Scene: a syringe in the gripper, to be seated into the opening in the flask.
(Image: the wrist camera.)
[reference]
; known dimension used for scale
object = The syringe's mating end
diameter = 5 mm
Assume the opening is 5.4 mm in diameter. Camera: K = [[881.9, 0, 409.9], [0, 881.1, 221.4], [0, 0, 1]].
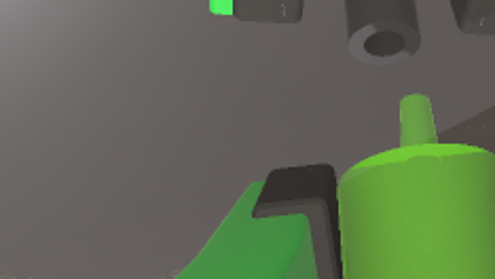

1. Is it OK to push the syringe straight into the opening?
Not yet. Shift the syringe 2.9 mm left and 8.0 mm toward the camera. Then slide it straight in.
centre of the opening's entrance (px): [384, 44]
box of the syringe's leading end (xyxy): [399, 94, 429, 110]
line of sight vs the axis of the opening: 54°
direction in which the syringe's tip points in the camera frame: [-0.09, -0.91, 0.39]
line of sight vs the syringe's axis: 59°
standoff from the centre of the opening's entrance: 4.1 mm
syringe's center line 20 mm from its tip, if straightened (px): [431, 239]
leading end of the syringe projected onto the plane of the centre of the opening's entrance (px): [411, 76]
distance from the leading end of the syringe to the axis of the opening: 8.6 mm
